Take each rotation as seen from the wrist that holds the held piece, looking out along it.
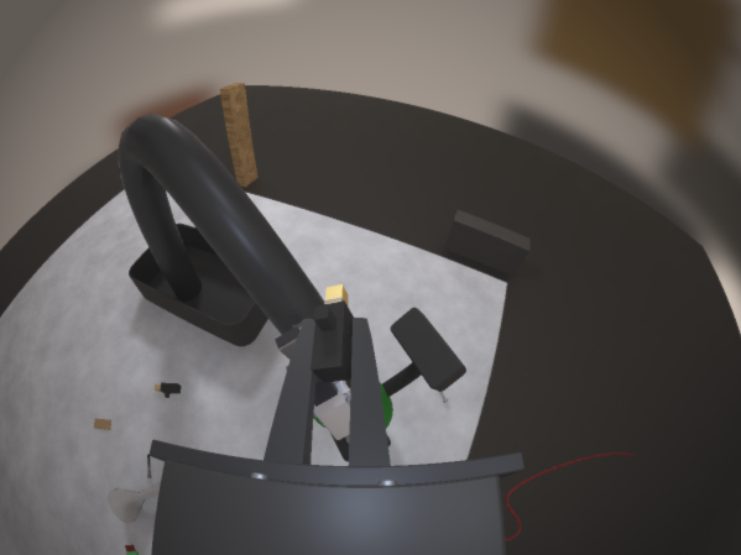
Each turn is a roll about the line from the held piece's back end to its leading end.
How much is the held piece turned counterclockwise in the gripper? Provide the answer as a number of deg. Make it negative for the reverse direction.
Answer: 16
